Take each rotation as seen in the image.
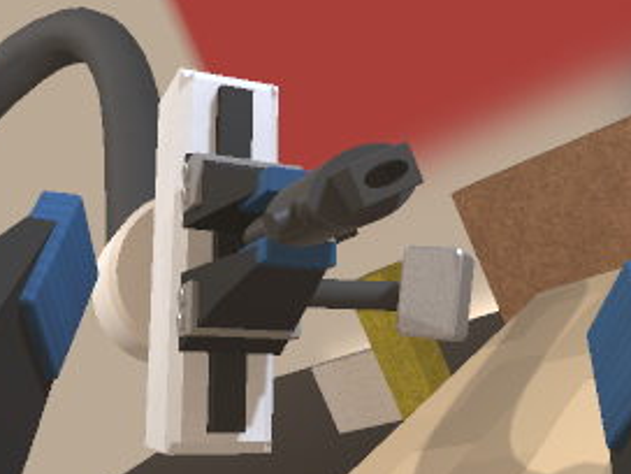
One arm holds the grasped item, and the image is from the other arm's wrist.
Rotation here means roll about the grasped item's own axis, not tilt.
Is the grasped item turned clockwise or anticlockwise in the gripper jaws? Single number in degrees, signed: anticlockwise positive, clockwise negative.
27
